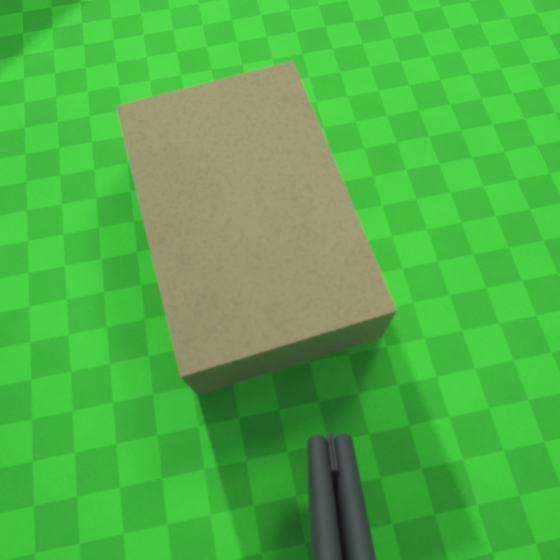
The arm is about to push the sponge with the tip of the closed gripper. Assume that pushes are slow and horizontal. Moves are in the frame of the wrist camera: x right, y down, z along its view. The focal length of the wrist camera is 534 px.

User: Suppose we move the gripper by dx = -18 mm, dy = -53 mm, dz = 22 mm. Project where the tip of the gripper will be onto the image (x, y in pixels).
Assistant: [266, 275]

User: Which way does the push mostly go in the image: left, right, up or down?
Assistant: up

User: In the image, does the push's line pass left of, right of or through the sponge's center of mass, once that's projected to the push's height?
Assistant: Through it

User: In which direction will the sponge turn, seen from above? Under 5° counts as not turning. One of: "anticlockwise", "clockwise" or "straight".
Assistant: straight

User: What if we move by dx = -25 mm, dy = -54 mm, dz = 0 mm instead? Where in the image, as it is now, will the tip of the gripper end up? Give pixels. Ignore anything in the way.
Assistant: [238, 272]
